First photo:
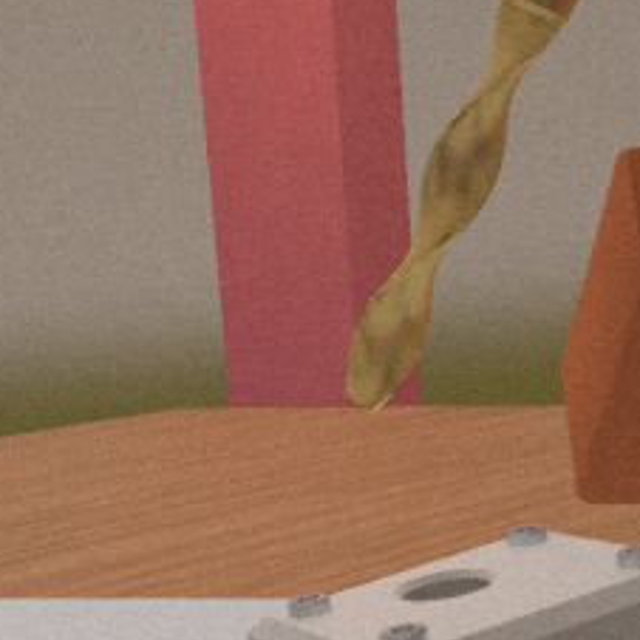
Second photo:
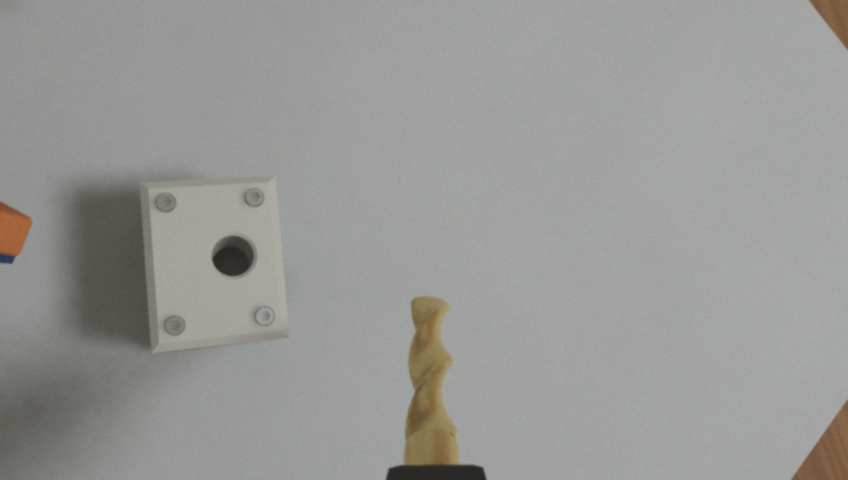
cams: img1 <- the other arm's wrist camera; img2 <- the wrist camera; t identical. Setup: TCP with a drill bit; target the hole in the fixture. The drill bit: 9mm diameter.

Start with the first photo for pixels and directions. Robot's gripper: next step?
Swing the drill bit's back end 34° left and 3° to the far side, pivoting on its leading end. Move the drill bit 5.8 mm right and 44.5 mm to the near side. Then slide it straight in.
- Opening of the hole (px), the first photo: (445, 584)
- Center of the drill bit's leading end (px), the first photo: (361, 400)
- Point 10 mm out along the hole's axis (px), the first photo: (429, 492)
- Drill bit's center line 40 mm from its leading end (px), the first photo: (492, 100)
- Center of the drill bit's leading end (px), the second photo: (430, 304)
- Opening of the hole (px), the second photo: (232, 255)
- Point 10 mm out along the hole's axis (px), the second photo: (234, 250)
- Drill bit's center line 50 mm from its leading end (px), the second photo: (431, 445)
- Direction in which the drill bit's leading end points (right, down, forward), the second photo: [0.00, -0.38, 0.93]
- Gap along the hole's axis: 14.5 mm
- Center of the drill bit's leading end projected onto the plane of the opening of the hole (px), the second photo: (414, 307)
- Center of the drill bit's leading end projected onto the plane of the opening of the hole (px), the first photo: (381, 507)

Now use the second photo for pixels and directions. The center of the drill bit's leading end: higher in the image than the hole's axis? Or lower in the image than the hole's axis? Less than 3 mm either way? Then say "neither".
Lower
